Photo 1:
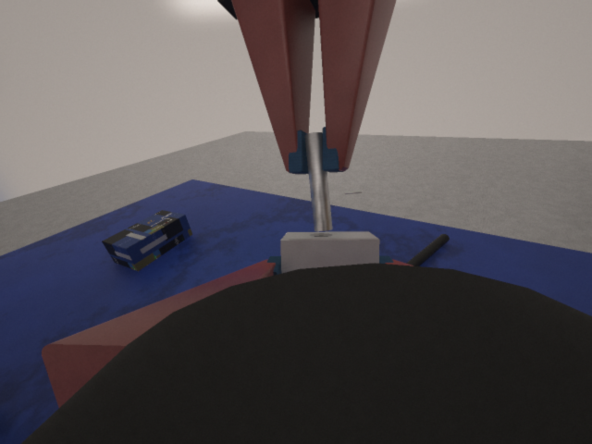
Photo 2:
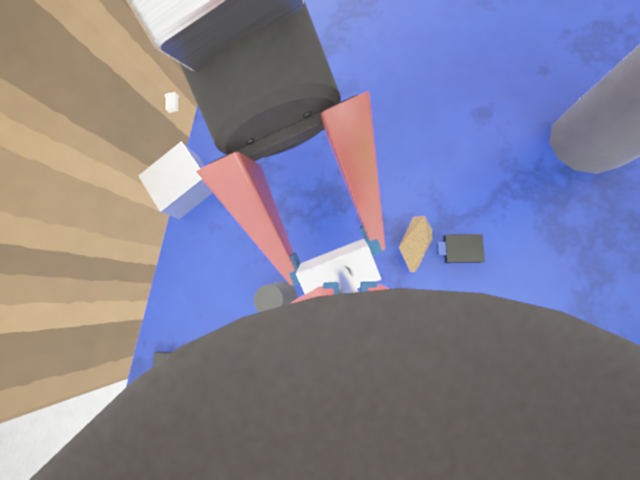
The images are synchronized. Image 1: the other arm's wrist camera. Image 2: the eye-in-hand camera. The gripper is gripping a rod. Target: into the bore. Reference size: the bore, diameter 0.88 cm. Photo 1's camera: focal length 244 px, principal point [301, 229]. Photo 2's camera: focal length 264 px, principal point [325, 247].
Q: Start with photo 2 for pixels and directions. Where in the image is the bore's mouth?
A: [343, 274]

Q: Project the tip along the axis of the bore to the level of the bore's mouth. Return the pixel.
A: [340, 271]

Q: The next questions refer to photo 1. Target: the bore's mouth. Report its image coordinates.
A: [321, 235]

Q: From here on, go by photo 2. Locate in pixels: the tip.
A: [340, 273]

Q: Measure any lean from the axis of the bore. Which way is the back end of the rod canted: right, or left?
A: It's canted right.

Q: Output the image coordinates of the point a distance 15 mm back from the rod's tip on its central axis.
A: [344, 283]

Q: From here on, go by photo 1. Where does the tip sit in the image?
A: [323, 230]

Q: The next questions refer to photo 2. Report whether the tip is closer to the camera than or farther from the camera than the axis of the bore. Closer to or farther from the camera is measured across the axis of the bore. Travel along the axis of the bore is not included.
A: Closer

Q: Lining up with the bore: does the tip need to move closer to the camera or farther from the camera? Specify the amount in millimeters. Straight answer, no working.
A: 1.5 mm farther

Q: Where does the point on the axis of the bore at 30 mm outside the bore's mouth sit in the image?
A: [346, 296]

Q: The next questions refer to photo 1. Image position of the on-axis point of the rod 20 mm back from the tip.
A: [319, 185]

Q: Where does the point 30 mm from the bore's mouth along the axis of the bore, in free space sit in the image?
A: [320, 168]

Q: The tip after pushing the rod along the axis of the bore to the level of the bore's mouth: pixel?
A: [323, 235]

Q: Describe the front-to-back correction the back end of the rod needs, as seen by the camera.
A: Leaning toward the camera

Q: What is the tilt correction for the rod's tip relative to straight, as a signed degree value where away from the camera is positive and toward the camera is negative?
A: +2°

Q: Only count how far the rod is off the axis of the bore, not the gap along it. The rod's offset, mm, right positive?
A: 1.1 mm

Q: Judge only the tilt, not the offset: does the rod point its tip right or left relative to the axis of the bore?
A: Right
